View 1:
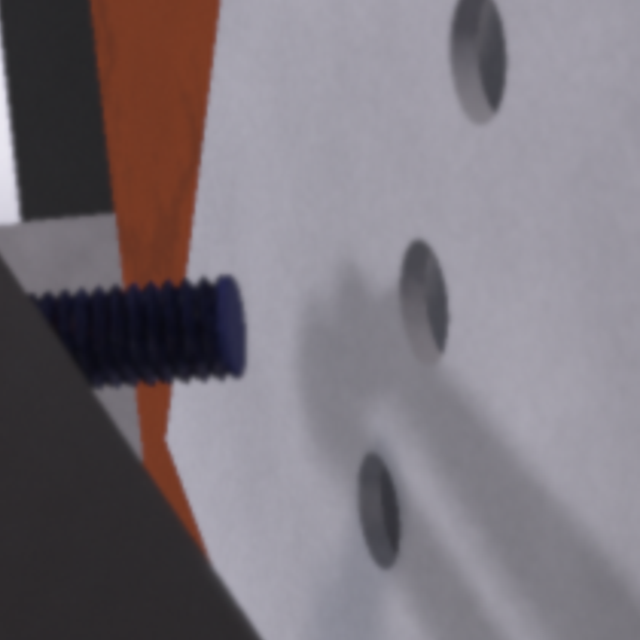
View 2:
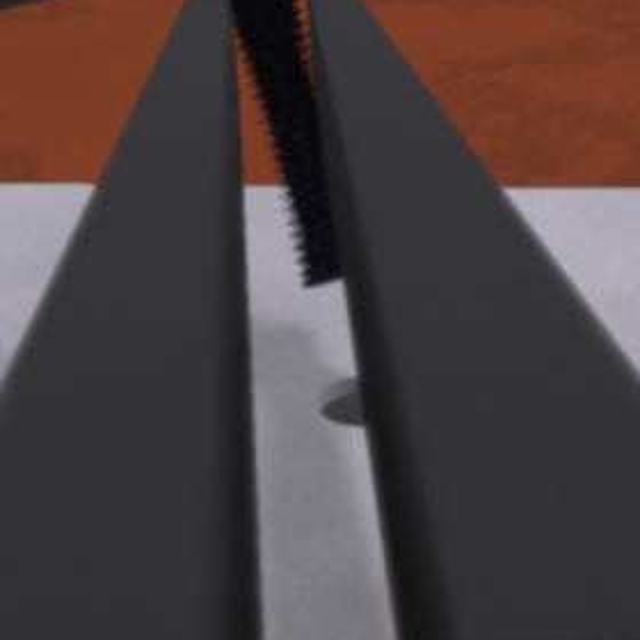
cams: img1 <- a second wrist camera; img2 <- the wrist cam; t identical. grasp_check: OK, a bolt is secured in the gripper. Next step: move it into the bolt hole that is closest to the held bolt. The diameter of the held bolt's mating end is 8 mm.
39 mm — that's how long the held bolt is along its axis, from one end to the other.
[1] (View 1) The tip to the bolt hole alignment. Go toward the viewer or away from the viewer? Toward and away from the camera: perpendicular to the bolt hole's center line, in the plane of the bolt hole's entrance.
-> Toward

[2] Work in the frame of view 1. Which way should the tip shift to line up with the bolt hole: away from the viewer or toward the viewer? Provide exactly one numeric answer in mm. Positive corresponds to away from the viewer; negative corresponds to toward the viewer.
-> -2.6

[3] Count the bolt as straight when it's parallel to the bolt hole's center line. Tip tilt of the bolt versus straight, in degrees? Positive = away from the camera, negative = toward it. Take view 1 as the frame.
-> -26°

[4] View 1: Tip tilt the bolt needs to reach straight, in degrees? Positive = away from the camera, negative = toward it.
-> +26°
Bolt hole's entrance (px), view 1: (423, 302)
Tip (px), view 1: (237, 326)
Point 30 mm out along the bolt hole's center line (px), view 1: (0, 341)
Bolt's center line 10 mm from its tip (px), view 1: (99, 338)
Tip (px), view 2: (339, 277)
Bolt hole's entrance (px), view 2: (363, 400)
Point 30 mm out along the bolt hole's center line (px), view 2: (353, 116)
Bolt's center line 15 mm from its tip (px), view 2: (297, 129)
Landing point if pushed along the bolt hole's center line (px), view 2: (344, 391)
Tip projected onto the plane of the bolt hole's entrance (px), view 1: (410, 310)

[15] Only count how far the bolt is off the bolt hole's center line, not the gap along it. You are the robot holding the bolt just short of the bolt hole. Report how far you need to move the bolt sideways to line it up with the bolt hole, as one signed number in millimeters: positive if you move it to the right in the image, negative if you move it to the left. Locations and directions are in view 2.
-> +1.9 mm
